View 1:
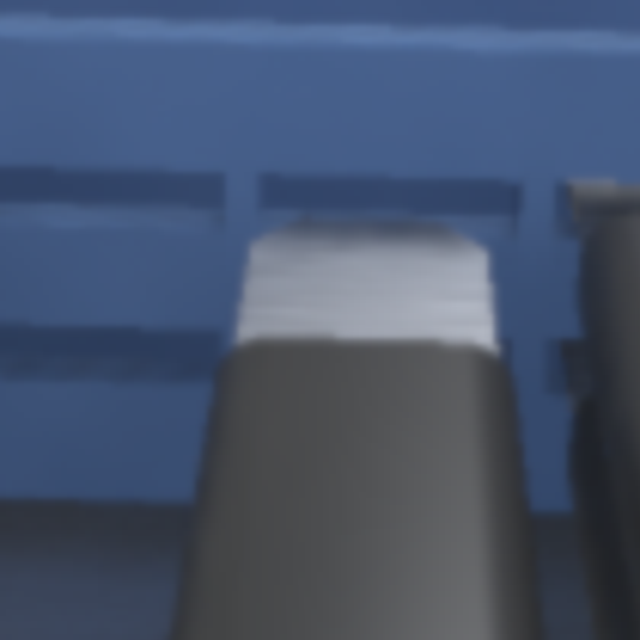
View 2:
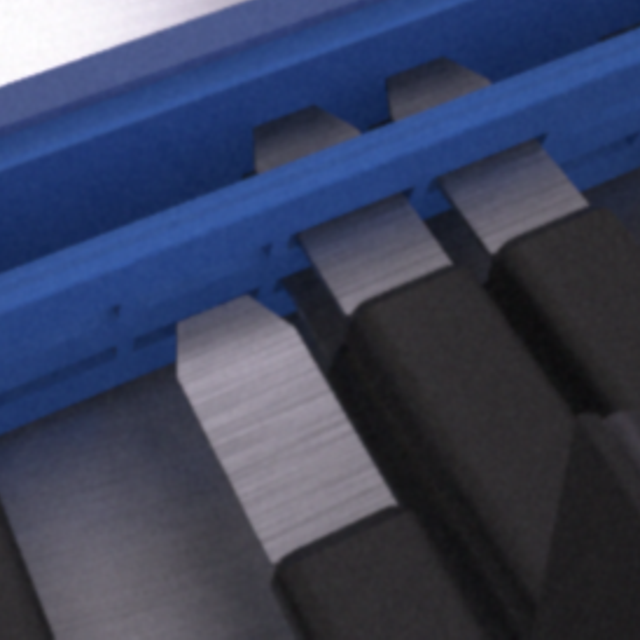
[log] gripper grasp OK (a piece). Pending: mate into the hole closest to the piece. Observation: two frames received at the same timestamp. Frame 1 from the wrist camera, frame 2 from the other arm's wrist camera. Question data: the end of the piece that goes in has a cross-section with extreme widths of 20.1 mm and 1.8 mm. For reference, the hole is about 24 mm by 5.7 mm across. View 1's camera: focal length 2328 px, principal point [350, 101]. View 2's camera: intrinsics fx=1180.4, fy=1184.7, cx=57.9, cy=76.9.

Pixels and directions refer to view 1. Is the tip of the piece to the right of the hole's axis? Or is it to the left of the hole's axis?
left
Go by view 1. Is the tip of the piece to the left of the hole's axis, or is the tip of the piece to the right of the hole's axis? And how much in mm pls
left, 1.8 mm
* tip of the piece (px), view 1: [369, 223]
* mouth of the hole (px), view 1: [388, 206]
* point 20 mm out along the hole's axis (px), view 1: [389, 289]
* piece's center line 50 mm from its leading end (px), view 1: [362, 485]
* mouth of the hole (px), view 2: [204, 277]
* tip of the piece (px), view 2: [211, 310]
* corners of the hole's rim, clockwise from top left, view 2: [138, 296], [272, 242], [268, 259], [136, 312]
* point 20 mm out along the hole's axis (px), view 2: [266, 387]
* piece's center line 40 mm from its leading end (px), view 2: [345, 556]
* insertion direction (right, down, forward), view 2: [-0.39, -0.73, 0.55]
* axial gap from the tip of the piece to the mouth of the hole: 5.7 mm
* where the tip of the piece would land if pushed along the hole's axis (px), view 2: [195, 279]
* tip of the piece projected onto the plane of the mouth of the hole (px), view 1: [369, 201]
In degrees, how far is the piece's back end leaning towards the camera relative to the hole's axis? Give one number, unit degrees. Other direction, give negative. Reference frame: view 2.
0
